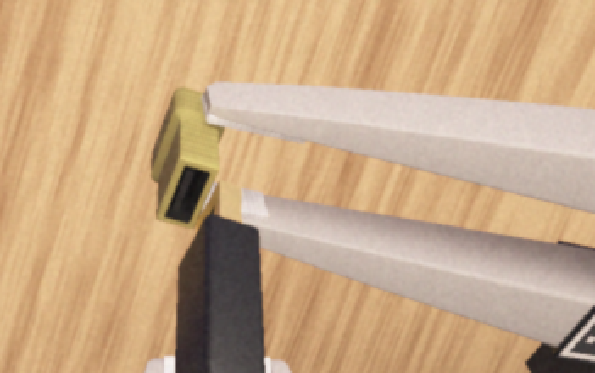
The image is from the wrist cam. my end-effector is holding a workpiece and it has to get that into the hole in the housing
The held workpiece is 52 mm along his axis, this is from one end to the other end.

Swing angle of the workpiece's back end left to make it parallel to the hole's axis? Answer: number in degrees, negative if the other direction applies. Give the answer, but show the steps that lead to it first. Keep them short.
Leading end at (217, 205)
30 mm back along its center line: (218, 320)
If it were straight, that would be at (221, 313)
The difference has a component of 3.0 px left
At about 5.92 px/mm, that's 3.0 / 5.92 = 0.5 mm
Its back end leans asin(0.5 / 30) = 1° that way, so its leading end points right
So: -1
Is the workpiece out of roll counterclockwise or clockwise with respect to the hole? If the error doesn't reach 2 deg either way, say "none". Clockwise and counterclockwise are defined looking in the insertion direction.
Clockwise
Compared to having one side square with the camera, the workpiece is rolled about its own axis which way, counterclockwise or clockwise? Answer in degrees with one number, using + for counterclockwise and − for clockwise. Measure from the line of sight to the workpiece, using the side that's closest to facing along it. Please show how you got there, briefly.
Across its leading end, its midline runs from (206, 201) to (228, 208)
Square to the camera, that would run from (206, 205) to (229, 205)
So it's rolled about 23° clockwise
So: -23
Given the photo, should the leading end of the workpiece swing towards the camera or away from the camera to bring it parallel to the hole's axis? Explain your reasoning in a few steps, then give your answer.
If it were straight, the workpiece would be seen about 37° from end-on
It's seen about 40° from end-on
Its back end leans 40 - 37 = 3° away from the camera, so its leading end points towards the camera
So: Away
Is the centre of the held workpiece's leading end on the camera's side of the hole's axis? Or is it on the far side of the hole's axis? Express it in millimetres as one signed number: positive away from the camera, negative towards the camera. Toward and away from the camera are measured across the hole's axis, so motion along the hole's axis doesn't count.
+2.1
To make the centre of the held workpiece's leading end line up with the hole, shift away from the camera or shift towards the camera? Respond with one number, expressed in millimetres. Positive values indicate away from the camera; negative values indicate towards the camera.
-2.1
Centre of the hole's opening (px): (186, 195)
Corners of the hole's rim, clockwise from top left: (184, 164), (211, 172), (189, 224), (163, 217)
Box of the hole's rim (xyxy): [163, 164, 211, 224]
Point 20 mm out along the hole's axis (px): (186, 263)
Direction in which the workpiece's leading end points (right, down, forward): [0.03, -0.76, 0.65]
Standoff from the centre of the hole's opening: 0.5 mm
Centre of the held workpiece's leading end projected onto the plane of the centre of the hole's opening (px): (217, 203)
